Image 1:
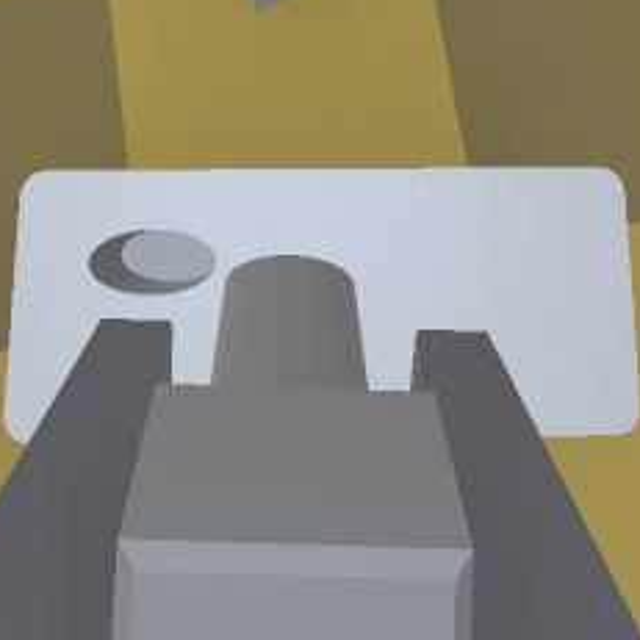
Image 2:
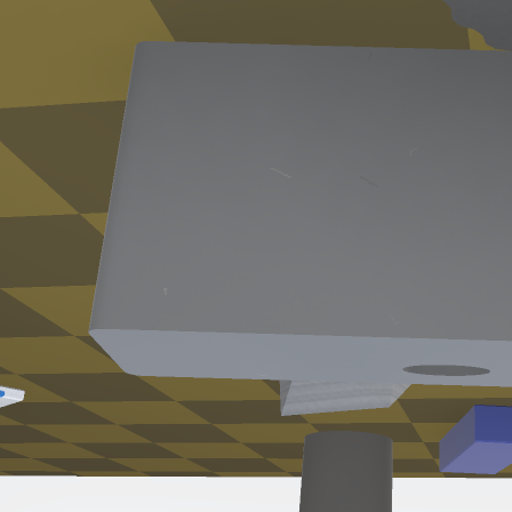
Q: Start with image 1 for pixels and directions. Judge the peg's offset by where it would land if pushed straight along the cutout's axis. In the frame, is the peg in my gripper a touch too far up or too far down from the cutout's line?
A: down
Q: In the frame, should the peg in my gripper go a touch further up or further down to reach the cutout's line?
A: up
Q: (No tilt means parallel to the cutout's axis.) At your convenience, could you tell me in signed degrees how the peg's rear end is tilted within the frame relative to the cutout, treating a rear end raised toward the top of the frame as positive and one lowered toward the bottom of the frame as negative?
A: -14°
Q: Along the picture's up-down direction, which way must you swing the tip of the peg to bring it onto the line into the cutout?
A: Downward
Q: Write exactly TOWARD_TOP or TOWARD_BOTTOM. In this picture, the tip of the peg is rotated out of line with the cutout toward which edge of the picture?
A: TOWARD_TOP
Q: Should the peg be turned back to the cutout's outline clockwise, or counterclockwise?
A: counterclockwise
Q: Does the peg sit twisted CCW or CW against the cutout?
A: It sits twisted 2° CW.
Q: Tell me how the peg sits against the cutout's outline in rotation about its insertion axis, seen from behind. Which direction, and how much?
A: Clockwise, 2 degrees
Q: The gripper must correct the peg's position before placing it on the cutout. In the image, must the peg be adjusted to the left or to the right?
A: To the left
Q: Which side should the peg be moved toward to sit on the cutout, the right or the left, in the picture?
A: left
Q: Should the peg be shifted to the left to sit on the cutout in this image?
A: Yes
